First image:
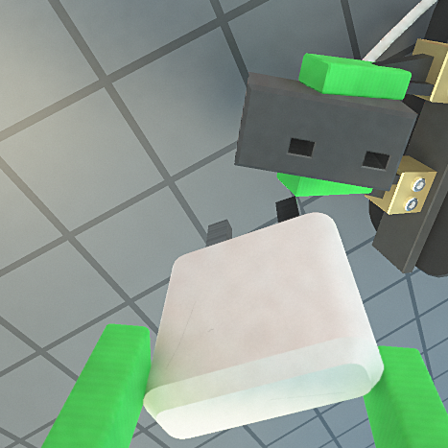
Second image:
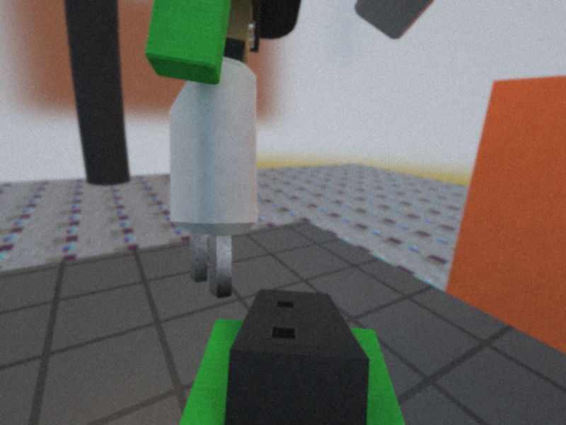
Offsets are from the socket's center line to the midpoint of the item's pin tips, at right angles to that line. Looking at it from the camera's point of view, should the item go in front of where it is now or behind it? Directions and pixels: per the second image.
front

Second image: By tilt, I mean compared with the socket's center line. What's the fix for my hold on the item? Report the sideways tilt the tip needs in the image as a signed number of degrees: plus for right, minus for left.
-4°

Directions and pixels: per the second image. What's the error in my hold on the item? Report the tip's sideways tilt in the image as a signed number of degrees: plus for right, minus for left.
4°

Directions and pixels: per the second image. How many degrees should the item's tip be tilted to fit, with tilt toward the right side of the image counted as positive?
-4°

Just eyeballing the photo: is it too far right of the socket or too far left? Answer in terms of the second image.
It's too far left.

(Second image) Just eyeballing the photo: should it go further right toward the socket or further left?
It should go further right.

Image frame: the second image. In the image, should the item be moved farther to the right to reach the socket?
Yes

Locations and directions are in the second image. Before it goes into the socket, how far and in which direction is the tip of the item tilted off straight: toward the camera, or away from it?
2° away from the camera

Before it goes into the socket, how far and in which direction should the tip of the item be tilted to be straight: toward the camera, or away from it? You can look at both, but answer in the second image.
2° toward the camera

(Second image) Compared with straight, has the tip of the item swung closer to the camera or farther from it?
farther
